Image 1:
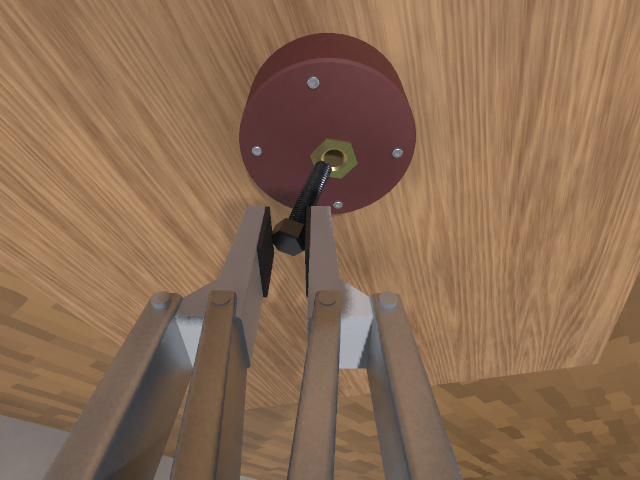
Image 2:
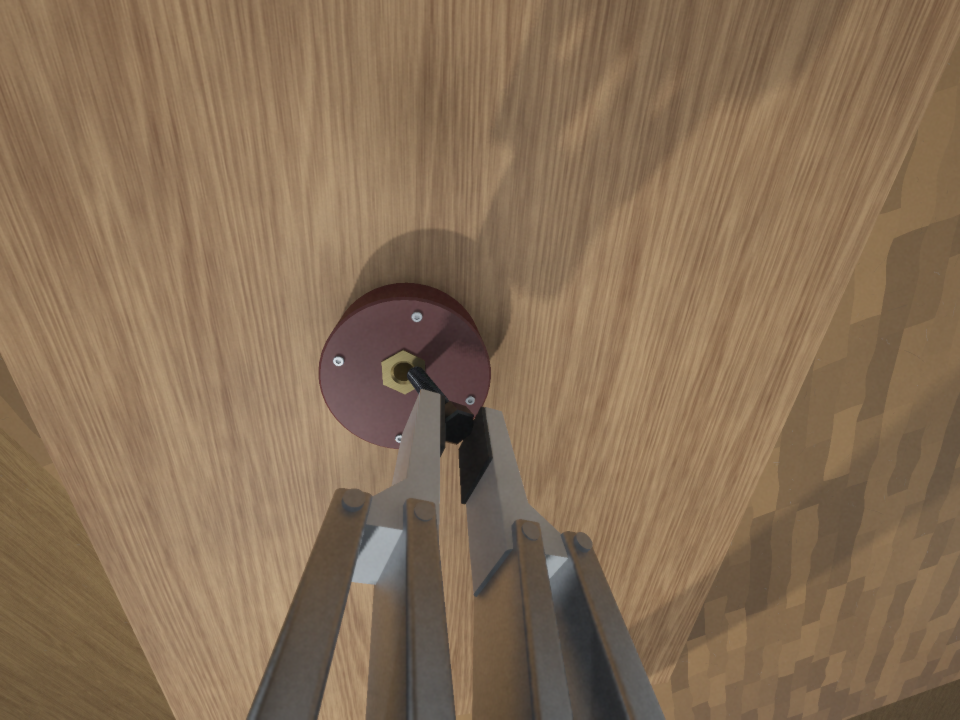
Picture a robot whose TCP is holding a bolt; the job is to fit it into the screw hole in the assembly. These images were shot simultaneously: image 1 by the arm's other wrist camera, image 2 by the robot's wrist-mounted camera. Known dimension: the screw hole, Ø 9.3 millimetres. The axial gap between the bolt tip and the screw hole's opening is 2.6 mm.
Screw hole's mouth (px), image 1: (333, 159)
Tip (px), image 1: (323, 167)
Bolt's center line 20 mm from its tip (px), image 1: (308, 198)
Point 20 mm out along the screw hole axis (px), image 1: (335, 187)
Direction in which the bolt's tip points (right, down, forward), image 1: [0.31, -0.75, 0.59]
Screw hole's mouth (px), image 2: (404, 372)
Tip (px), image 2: (415, 374)
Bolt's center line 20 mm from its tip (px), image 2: (431, 394)
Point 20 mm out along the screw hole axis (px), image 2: (402, 394)
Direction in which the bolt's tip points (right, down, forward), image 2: [-0.46, -0.38, 0.80]
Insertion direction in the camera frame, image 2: [-0.15, -0.40, 0.91]
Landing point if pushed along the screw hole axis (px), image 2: (415, 371)
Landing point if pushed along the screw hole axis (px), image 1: (323, 164)
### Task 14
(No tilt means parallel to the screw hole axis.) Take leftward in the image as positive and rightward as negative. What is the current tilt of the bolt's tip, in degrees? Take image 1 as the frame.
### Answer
-18.1°
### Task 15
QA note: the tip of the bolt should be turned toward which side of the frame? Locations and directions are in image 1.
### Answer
Left
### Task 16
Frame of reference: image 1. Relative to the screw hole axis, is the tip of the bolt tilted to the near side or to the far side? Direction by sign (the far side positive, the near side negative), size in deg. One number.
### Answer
-5.2
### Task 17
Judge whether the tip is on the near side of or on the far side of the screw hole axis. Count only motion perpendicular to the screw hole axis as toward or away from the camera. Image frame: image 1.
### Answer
Far side
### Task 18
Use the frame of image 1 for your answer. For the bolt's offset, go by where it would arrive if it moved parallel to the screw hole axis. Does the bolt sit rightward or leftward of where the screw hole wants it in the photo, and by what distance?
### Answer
Leftward, 5 mm
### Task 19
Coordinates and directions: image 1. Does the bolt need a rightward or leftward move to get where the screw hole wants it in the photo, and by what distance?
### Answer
Rightward, 5 mm
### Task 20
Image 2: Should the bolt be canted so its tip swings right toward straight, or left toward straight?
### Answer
Right
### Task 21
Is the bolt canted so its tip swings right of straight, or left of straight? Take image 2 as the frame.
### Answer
Left
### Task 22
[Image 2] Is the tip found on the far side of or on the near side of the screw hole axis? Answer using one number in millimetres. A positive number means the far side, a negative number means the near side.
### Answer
-1
